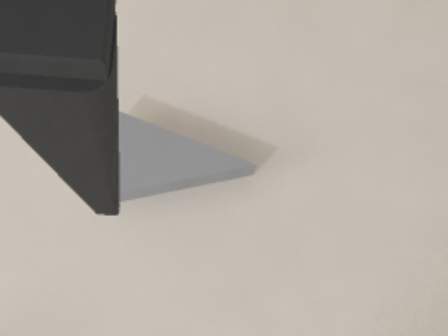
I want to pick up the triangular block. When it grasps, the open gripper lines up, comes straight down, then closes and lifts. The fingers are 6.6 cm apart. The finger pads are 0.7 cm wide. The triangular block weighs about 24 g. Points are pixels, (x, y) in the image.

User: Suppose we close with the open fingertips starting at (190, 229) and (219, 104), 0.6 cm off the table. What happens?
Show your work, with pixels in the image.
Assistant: Way in: clear.
The fingers overlap it by 1.2 cm from their tips.
Width at the pads: 1.6 cm
Once gripped, the pads press on it about 15° from head-on.
Weight: about 24 g
Center of mass: (161, 161), 2.1 cm horizontally from the middle of where it's gripped
The pads can hold that.
Answer: It's held firmly, and lifts cleanly.
